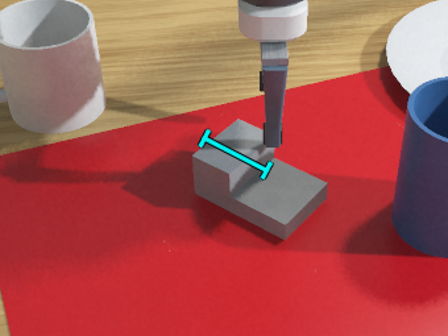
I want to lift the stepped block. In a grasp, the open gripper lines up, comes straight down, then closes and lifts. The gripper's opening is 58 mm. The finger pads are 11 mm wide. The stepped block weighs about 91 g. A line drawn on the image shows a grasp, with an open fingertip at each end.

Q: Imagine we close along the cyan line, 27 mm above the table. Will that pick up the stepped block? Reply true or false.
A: true
